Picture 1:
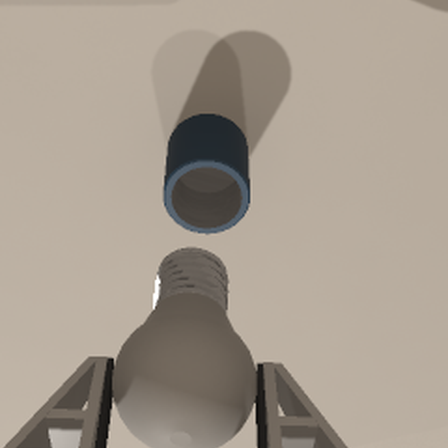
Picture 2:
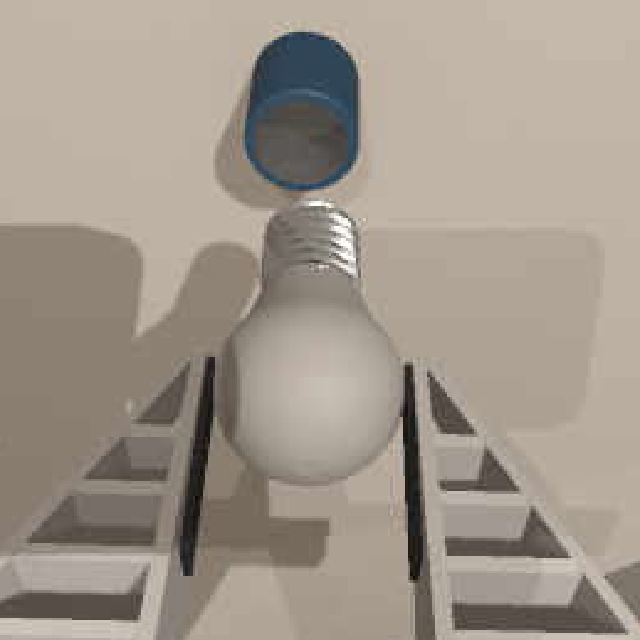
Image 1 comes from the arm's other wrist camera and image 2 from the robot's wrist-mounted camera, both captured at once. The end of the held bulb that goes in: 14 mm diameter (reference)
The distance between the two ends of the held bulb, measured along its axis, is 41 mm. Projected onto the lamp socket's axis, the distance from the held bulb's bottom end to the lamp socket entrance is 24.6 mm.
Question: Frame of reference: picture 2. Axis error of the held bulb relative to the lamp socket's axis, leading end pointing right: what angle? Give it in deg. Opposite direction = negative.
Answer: -1.2

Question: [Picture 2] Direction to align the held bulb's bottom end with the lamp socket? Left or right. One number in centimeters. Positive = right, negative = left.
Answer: -0.23

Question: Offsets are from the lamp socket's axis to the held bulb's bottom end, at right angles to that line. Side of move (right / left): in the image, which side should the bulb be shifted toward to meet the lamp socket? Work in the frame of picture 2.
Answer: Left

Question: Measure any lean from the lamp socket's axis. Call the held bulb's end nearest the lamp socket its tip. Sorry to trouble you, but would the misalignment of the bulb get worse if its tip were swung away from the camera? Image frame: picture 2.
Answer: No

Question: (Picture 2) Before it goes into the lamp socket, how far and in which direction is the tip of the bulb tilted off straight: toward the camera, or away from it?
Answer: 2.1° toward the camera

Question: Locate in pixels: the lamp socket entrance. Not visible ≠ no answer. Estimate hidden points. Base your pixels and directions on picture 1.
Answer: (206, 198)

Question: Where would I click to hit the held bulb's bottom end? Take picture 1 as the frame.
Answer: (192, 275)

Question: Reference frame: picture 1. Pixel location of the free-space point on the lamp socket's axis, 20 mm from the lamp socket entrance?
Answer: (205, 257)

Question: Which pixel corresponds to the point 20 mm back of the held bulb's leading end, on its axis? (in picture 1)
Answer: (187, 345)

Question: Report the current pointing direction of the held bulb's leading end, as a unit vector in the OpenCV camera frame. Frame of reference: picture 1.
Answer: [0.02, -0.73, 0.68]

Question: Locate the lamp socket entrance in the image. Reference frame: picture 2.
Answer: (301, 144)

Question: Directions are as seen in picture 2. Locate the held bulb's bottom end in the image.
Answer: (311, 235)

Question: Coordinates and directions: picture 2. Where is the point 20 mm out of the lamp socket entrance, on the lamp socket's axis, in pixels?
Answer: (296, 220)

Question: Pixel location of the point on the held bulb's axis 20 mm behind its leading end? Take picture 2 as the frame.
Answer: (309, 336)

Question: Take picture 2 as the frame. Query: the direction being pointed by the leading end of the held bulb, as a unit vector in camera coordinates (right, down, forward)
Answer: [-0.01, -0.77, 0.63]

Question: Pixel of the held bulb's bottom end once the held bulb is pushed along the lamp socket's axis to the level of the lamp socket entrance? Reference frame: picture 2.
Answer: (316, 140)

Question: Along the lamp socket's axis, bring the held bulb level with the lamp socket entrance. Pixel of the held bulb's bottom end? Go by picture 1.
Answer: (195, 201)

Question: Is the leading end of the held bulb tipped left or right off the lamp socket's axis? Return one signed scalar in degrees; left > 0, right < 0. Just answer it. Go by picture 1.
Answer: -1.2
